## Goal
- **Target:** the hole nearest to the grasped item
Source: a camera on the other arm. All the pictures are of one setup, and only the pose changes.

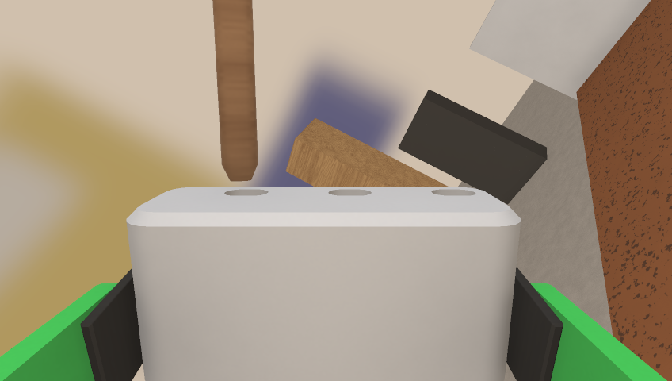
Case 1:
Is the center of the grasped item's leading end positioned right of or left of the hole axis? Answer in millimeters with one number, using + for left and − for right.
1

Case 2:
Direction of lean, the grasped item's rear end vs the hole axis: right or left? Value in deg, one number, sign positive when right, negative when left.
0

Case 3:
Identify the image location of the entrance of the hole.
[246, 192]

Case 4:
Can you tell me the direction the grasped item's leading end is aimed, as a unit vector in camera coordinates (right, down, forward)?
[-0.01, 0.98, 0.22]

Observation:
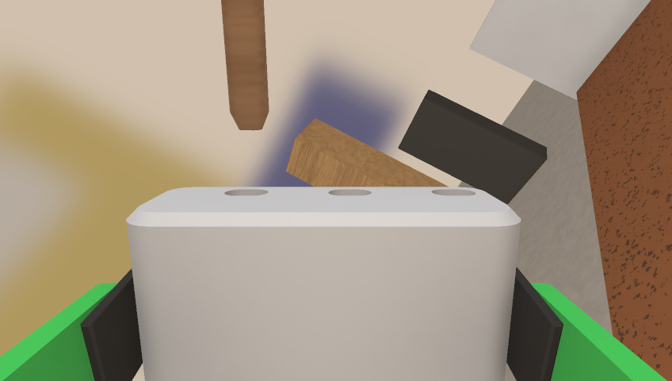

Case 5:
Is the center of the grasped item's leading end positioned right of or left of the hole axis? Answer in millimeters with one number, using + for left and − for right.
-2

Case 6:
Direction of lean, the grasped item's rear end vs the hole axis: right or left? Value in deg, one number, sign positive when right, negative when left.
-1

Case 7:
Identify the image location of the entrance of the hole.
[246, 192]

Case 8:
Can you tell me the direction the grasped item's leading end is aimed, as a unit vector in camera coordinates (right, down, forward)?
[0.00, 0.95, 0.32]

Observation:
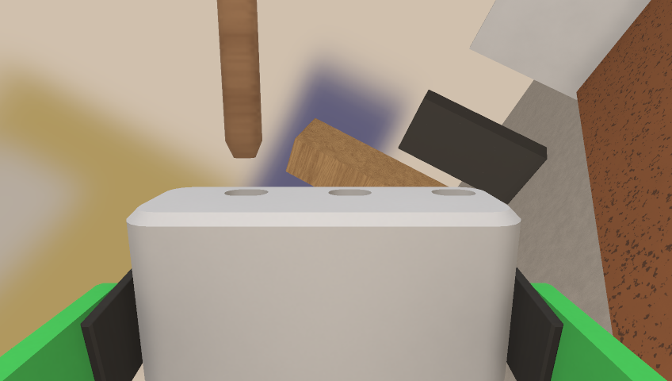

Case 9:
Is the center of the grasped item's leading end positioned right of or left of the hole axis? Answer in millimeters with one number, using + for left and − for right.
0

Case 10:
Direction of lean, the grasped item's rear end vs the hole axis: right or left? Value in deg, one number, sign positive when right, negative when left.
0

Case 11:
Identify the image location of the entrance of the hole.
[246, 192]

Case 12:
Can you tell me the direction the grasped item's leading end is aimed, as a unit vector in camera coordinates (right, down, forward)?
[0.00, 0.98, 0.22]
